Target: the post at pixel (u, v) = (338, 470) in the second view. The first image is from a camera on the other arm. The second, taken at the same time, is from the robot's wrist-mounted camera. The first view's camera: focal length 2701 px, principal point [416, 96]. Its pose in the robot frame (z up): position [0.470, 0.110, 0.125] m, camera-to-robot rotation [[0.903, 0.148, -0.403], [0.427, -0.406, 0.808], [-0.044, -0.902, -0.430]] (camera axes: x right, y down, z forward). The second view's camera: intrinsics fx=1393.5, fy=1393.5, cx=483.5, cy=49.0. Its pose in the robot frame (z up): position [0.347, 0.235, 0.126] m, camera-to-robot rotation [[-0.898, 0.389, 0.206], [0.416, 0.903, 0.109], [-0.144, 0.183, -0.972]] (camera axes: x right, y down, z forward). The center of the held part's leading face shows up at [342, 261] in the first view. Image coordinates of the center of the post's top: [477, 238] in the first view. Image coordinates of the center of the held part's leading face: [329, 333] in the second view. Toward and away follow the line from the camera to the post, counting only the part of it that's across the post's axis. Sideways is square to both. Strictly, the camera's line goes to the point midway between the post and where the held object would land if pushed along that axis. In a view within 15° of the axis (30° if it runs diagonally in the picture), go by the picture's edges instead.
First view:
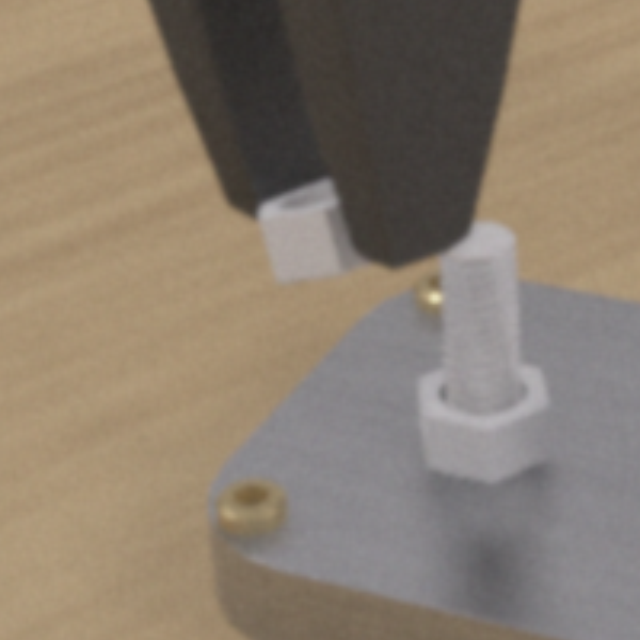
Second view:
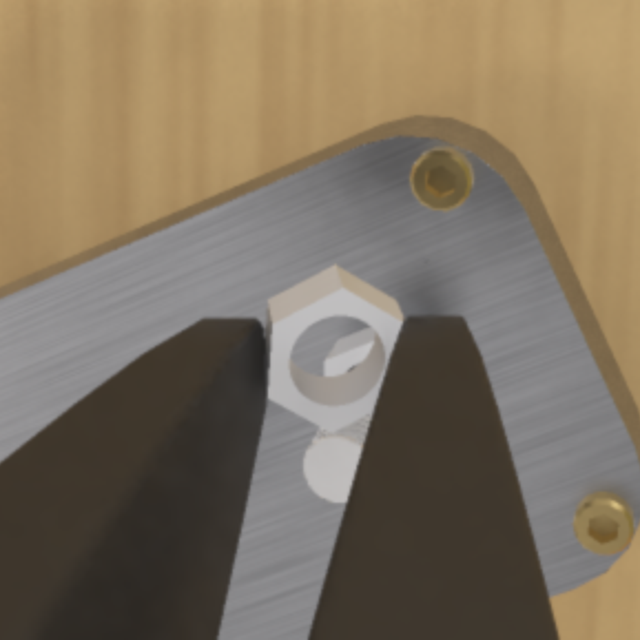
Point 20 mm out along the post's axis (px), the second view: [262, 617]
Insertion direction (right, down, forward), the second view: [0.14, -0.18, 0.97]
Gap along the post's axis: 3 mm
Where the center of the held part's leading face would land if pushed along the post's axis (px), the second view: [339, 319]
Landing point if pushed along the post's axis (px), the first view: [344, 295]
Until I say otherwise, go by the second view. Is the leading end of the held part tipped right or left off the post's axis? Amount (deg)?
Left, 18°
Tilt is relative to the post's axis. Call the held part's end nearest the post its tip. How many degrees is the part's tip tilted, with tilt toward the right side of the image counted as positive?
-18°
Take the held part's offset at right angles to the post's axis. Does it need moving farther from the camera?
Yes.
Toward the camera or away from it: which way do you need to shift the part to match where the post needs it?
Away
